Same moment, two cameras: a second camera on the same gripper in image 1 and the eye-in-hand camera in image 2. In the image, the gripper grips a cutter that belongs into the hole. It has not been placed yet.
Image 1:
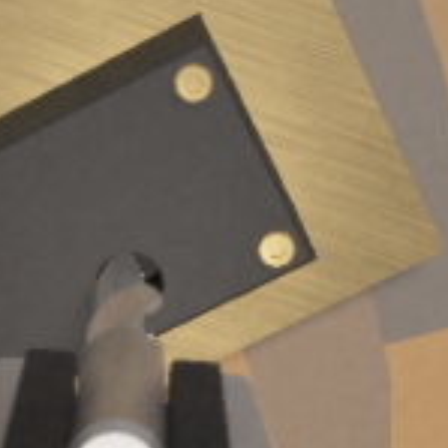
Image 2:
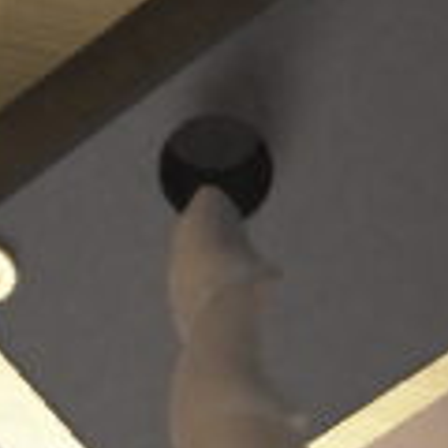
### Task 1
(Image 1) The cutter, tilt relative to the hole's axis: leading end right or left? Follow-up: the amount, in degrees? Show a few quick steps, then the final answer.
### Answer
Leading end at (129, 282)
50 mm back along its center line: (122, 375)
If it were straight, that would be at (121, 397)
The difference has a component of 0.2 px left
At about 8.01 px/mm, that's 0.2 / 8.01 = 0.0 mm
Its tail end leans asin(0.0 / 50) = 0° that way
Answer: 0°
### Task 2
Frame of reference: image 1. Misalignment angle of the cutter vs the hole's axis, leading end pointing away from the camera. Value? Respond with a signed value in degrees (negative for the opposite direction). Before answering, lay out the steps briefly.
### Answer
Leading end at (129, 282)
50 mm back along its center line: (122, 375)
If it were straight, that would be at (121, 397)
The difference has a component of 21.4 px towards the camera
At about 7.46 px/mm, that's 21.4 / 7.46 = 2.9 mm
Its tail end leans asin(2.9 / 50) = 3° that way, so its leading end points away from the camera
Answer: 3
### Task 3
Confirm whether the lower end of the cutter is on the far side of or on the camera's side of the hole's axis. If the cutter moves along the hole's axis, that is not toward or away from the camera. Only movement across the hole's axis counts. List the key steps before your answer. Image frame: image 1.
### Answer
Image 1: leading end at (129, 282), hole at (129, 284)
Image 2: leading end at (223, 236), hole at (216, 171)
Let g be the gap along the axis, d the offset away from image 1's camera, and s the offset to the right in image 1
s ≈ -0.1 mm
In image 1 it looks -0.4 mm out along the axis: 0.29 g + 0.96 d = -0.4
In image 2 it looks 6.1 mm out along the axis: 0.28 g - 0.96 d + 0.01 s = 6.1
Solving: g = 10.0 mm, d = -3.4 mm
Answer: camera's side
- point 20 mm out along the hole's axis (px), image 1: (127, 321)
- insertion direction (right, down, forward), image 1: [-0.01, -0.32, 0.95]
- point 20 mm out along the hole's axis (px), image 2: (221, 236)
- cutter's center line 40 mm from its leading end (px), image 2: (239, 436)
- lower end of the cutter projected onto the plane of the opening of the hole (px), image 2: (220, 204)
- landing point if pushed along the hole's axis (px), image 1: (130, 265)
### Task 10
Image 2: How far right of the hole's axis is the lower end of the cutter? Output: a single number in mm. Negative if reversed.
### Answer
0.2
